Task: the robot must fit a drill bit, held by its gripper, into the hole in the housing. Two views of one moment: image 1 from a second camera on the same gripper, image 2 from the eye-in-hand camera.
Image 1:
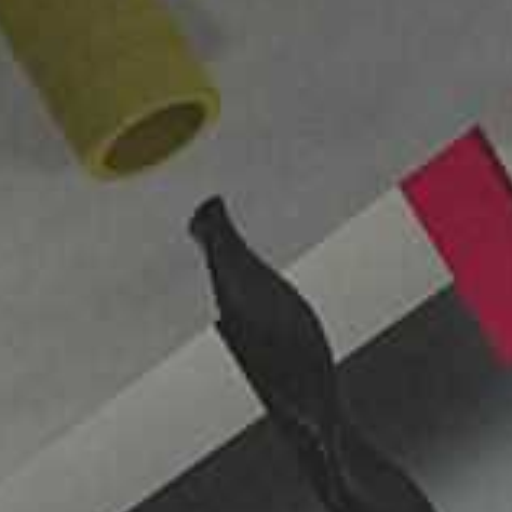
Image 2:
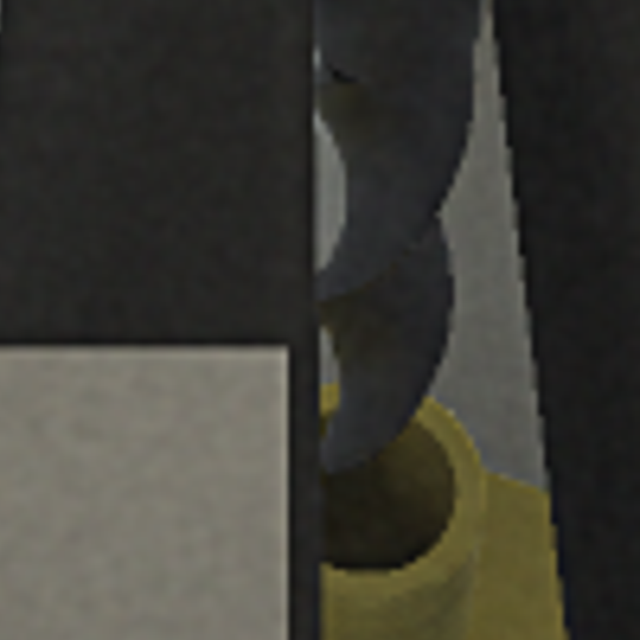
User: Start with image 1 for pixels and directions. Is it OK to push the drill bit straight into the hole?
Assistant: Yes. It's lined up and straight, so slide it straight in.

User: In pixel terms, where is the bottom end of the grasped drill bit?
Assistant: (205, 216)

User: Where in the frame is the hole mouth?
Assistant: (155, 137)

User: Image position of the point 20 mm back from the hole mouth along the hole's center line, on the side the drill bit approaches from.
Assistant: (255, 300)

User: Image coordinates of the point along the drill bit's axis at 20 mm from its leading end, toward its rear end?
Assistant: (303, 377)

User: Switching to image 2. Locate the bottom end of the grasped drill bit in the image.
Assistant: (369, 419)

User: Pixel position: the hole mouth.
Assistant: (366, 487)

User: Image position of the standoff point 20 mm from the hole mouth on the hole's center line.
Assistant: (373, 351)

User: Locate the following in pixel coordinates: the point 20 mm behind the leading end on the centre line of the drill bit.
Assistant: (378, 271)

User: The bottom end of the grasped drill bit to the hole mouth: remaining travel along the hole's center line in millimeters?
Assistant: 10 mm

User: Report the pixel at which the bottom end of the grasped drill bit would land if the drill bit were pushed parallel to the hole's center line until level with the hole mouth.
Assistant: (366, 481)

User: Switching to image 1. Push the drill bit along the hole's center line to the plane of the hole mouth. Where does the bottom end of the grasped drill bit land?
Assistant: (157, 138)
